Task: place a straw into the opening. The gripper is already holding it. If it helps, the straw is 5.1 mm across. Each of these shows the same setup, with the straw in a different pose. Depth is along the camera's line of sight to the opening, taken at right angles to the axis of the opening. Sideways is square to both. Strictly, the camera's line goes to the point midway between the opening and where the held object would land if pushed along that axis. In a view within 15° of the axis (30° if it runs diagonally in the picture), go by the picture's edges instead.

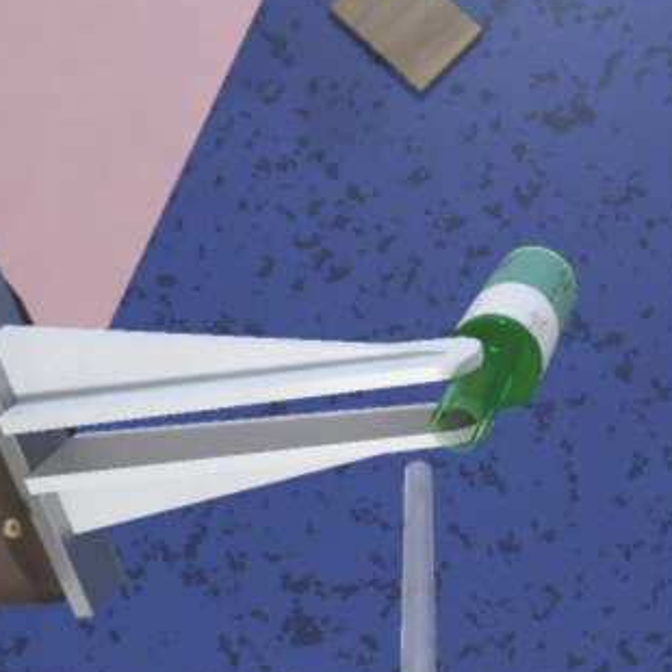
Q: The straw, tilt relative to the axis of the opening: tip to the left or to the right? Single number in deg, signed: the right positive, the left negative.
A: -14
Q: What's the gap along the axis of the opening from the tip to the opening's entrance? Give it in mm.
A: 29.3 mm

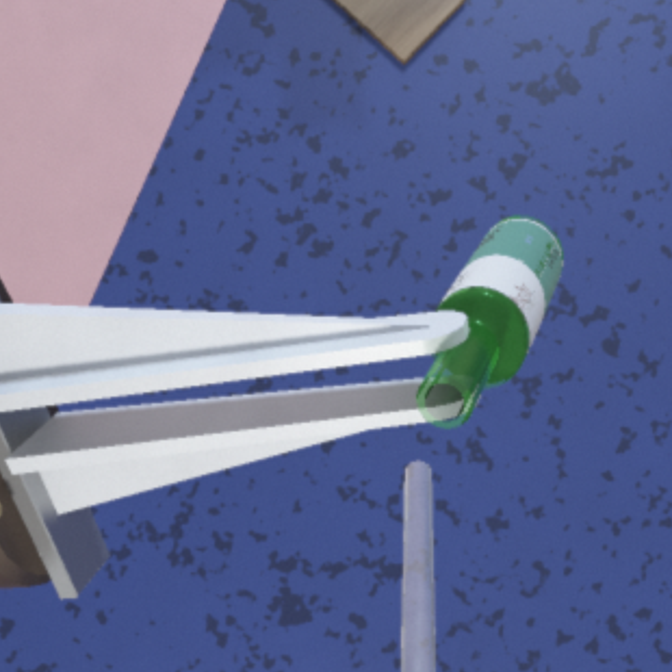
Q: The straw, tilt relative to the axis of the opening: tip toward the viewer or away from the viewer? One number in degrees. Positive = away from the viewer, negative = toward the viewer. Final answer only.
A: 7
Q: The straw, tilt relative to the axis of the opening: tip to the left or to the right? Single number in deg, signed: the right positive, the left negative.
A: -12
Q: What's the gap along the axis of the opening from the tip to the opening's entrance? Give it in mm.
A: 29.2 mm

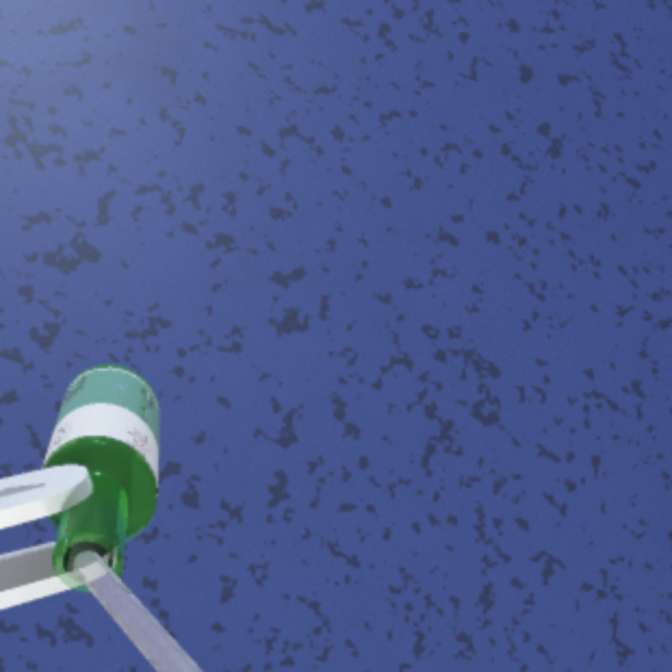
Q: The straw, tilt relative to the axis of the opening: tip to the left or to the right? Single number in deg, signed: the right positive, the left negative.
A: -20
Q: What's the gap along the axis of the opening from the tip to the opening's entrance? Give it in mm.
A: 1.1 mm

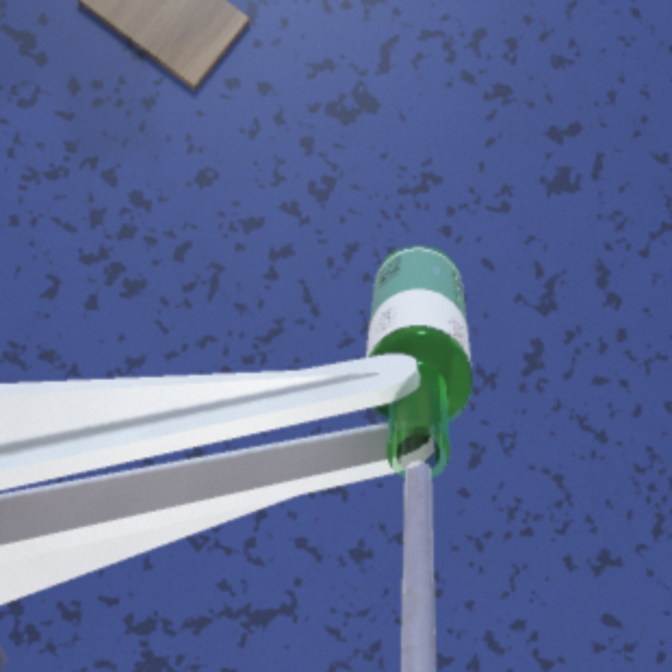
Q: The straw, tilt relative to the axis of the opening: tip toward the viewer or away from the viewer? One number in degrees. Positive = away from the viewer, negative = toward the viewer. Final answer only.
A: 0
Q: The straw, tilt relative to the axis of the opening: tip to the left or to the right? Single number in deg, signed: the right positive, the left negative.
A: 0
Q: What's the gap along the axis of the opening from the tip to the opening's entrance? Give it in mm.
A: 7.9 mm

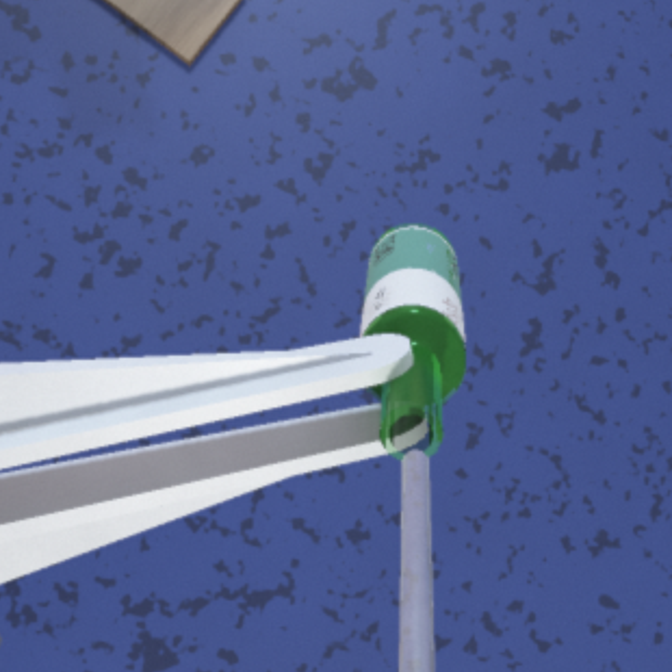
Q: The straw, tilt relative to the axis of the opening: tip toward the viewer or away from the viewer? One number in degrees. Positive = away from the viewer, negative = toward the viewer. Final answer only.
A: 0
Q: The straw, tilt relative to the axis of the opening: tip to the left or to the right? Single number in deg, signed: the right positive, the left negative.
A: 0
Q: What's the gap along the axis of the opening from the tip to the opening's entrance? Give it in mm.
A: 9.3 mm

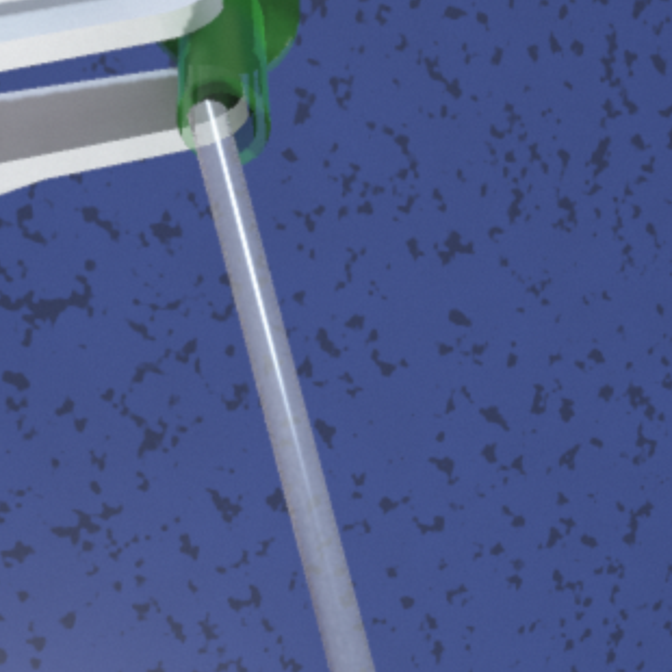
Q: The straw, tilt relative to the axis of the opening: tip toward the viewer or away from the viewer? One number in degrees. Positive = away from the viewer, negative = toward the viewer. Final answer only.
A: -24
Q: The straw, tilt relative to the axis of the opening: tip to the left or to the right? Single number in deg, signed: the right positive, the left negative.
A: -12
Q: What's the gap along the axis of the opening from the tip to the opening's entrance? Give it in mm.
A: 4.2 mm

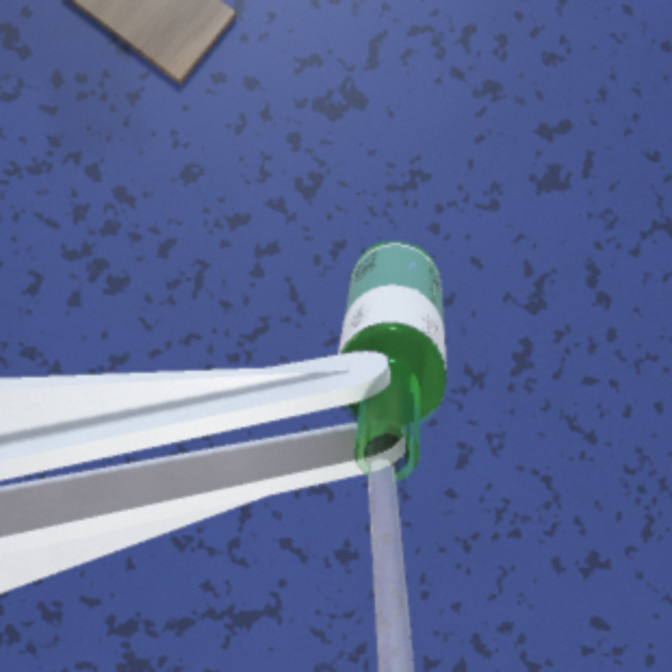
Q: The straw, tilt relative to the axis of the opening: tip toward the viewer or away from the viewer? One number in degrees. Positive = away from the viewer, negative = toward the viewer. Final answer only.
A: 0
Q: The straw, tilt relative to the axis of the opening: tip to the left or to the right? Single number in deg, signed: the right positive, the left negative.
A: -4
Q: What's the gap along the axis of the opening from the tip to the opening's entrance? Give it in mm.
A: 2.5 mm

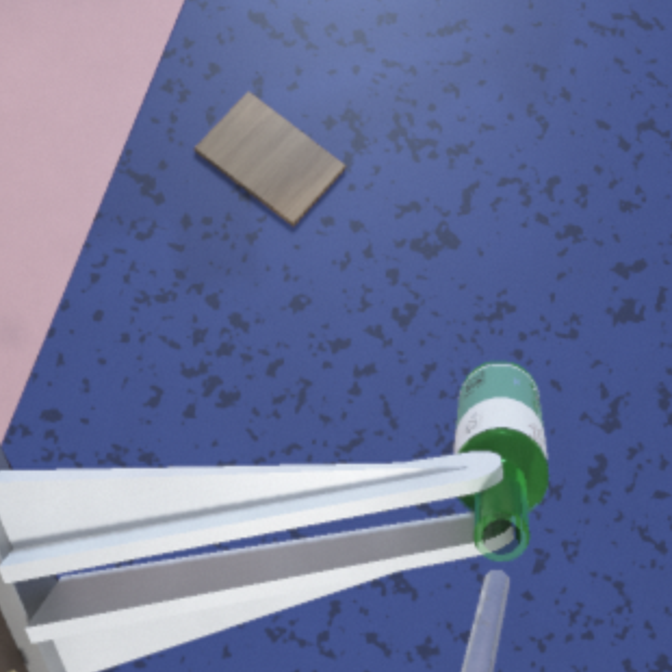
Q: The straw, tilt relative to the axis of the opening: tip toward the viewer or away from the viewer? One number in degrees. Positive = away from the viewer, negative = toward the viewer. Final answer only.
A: 7
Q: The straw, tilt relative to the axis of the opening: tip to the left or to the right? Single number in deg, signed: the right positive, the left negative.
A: 4
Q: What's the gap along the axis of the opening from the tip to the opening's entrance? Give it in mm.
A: 23.8 mm
